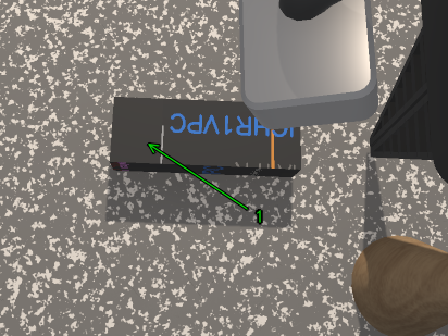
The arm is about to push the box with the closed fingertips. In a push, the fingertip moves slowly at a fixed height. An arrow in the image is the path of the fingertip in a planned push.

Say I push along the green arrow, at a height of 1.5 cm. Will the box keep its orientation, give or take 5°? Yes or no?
No
